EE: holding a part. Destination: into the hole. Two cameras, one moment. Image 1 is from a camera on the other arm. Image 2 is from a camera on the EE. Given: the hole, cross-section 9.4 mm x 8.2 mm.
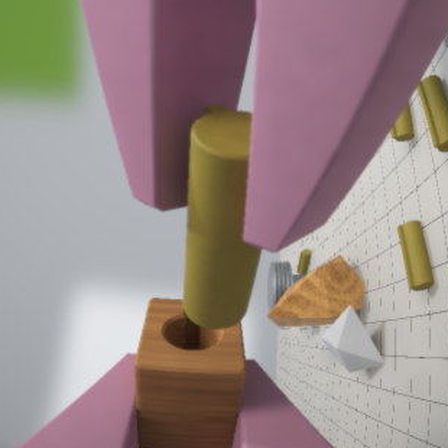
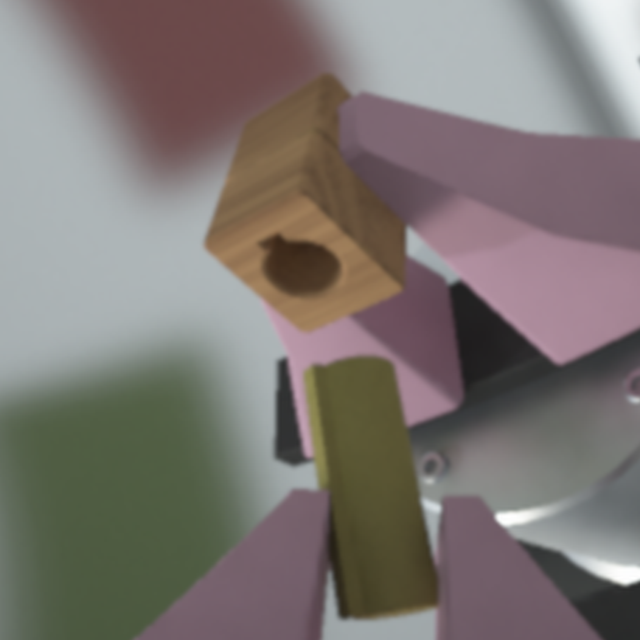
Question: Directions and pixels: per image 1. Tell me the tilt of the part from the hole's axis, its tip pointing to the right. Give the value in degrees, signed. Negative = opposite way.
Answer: -1

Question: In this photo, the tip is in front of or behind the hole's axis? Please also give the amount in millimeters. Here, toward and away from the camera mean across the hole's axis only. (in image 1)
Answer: 6.6 mm in front

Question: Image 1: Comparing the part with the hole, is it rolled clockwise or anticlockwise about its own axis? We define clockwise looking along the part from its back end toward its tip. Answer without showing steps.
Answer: anticlockwise

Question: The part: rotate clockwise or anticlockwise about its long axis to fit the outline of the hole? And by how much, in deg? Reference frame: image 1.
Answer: 23° clockwise

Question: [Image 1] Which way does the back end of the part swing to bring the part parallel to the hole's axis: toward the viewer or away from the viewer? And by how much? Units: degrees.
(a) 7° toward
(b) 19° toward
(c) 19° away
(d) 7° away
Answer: c

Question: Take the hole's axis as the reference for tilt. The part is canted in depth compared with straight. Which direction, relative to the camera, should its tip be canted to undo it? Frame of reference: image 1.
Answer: Toward the camera

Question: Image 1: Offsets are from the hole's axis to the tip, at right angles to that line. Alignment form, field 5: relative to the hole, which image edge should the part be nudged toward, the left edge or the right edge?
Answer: Left edge

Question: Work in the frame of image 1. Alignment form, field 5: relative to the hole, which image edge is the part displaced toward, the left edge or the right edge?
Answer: Right edge
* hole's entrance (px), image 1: (192, 330)
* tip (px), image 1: (215, 303)
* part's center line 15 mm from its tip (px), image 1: (227, 216)
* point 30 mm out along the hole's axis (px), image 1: (202, 134)
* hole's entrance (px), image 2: (303, 270)
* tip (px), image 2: (354, 370)
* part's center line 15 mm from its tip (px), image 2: (379, 513)
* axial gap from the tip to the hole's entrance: 10.2 mm
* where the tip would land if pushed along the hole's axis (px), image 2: (362, 297)
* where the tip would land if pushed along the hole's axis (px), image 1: (210, 361)

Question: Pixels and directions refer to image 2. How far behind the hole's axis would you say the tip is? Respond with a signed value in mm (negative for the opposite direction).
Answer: 2.9

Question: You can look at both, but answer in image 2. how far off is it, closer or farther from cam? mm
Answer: farther, 2.9 mm
